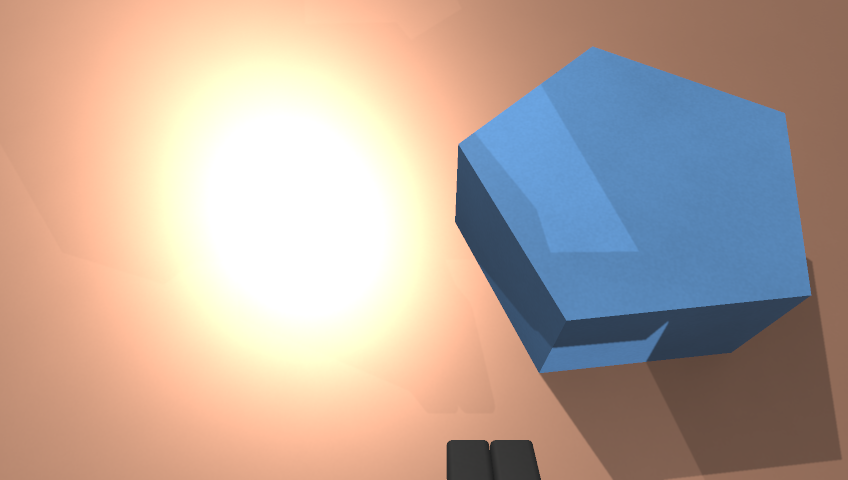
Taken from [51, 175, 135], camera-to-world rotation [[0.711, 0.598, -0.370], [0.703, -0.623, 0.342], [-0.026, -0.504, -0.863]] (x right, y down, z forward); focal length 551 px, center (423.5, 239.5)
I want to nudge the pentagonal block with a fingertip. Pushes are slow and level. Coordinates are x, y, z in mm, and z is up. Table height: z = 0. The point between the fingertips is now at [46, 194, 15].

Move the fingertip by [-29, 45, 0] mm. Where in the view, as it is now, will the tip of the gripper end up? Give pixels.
[520, 241]

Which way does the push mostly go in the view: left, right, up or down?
up

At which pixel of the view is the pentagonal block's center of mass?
[617, 213]

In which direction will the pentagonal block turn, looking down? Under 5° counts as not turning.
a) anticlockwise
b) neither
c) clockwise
c

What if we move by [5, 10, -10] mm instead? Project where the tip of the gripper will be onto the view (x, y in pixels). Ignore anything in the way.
[532, 456]
